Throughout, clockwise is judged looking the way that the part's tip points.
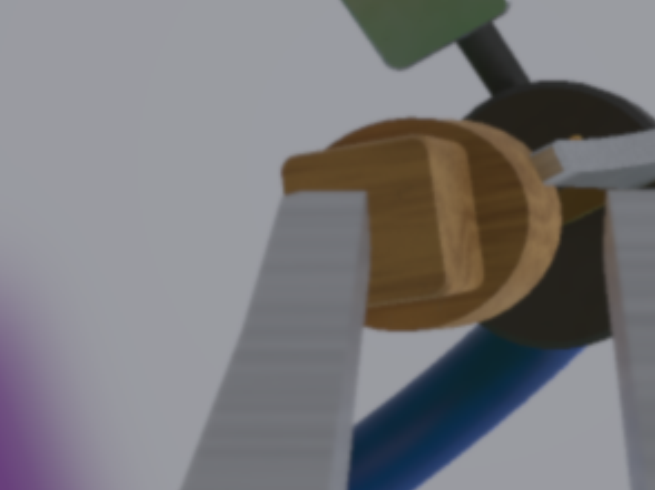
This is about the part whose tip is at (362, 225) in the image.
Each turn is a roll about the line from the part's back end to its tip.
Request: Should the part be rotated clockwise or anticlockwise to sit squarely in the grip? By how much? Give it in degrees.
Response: 16.9° clockwise

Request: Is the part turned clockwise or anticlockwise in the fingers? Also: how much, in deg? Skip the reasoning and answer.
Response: 16.9° anticlockwise
